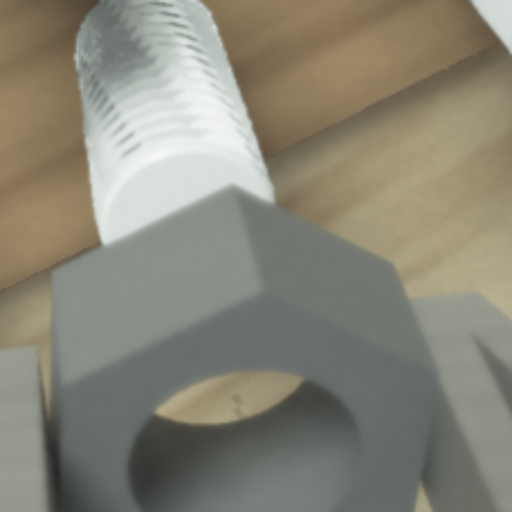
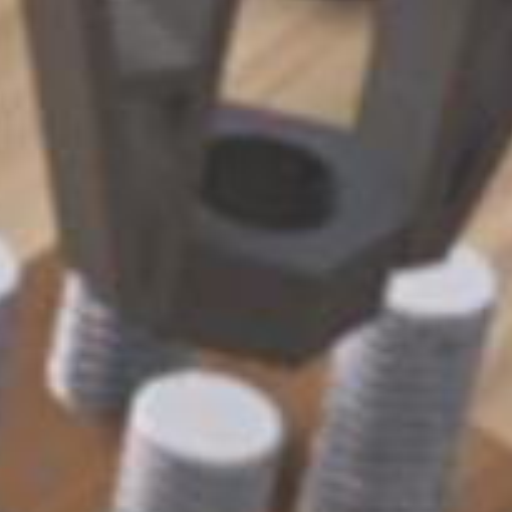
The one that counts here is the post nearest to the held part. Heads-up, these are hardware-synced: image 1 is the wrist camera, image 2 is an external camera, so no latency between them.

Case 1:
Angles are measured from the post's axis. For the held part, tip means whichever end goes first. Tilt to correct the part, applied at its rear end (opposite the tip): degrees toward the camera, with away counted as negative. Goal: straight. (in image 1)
2.6°
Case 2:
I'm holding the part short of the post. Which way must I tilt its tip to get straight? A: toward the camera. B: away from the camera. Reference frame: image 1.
B
